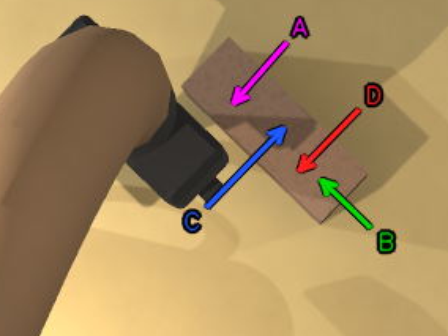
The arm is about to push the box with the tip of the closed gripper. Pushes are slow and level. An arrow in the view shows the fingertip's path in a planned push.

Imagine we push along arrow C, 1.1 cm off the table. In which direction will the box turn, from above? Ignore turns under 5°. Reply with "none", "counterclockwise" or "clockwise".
none
